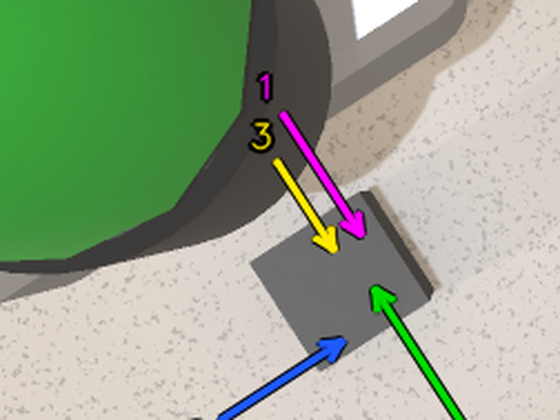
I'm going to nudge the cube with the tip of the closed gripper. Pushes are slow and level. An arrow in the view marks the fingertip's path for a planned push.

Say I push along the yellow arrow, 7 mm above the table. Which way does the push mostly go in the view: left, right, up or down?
down

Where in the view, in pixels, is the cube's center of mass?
(346, 276)

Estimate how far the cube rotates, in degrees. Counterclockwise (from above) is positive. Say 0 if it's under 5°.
0
